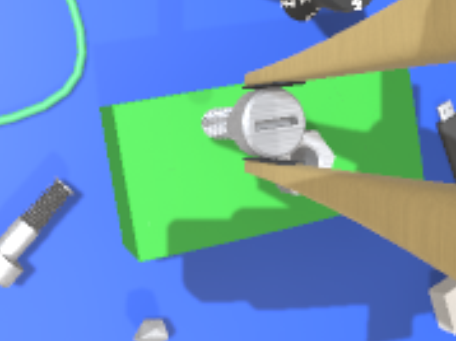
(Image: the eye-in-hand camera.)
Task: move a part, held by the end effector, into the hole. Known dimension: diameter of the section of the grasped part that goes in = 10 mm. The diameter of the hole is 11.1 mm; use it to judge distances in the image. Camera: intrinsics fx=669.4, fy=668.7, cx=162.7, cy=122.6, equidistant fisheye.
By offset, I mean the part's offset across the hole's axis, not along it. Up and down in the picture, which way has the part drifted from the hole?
Up
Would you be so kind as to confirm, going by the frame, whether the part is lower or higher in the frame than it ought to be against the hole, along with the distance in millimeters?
Higher, 11 mm
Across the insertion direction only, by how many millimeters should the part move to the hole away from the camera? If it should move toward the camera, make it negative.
+35 mm
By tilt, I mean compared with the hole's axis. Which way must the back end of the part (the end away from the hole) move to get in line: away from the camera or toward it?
Toward it
